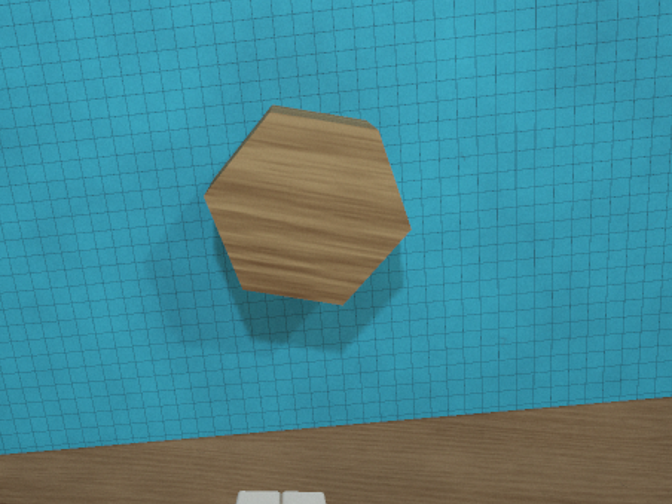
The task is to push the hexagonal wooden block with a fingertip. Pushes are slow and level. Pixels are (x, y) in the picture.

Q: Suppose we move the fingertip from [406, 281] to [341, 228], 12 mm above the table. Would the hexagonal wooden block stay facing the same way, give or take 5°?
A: Yes
